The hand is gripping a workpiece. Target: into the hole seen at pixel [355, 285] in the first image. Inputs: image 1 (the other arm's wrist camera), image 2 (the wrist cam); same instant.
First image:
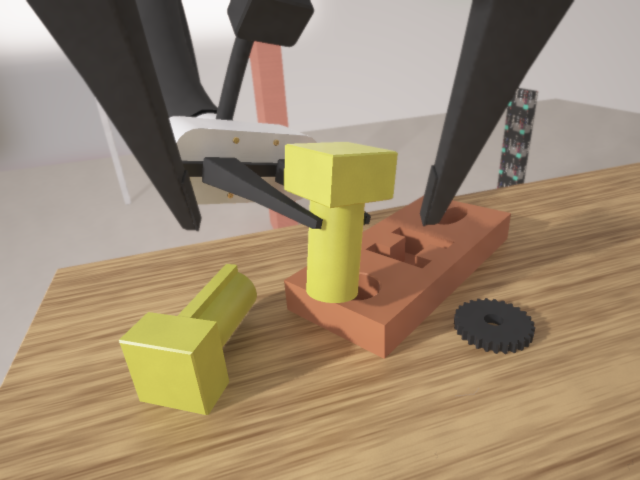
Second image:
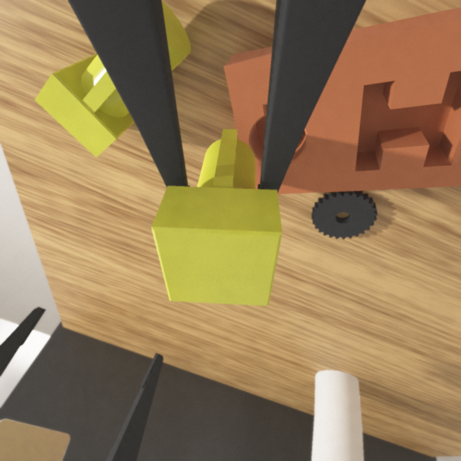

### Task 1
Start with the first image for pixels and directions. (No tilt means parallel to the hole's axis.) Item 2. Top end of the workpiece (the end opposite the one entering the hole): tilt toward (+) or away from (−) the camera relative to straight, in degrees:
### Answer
-7.8°
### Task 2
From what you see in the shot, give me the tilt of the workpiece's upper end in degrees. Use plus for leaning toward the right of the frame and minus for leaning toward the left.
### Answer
6.0°
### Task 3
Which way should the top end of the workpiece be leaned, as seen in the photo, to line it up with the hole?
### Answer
Left
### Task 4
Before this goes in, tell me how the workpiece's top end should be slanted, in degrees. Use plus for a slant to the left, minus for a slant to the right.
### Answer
+6.0°
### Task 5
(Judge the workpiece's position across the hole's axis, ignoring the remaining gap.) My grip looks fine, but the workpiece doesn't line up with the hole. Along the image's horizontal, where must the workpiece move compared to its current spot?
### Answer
To the right of it.
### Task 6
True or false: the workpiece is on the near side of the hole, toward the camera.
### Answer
True
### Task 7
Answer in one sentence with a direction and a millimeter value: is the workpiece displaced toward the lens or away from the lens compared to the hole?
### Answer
It is displaced 25.4 mm toward the lens.
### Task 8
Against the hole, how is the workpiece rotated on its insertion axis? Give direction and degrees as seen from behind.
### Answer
Clockwise 12.8°
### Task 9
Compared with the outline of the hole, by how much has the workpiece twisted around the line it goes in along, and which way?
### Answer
Clockwise, 12.8°.
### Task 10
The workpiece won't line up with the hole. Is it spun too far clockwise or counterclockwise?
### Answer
It's spun 12.8° too far clockwise.
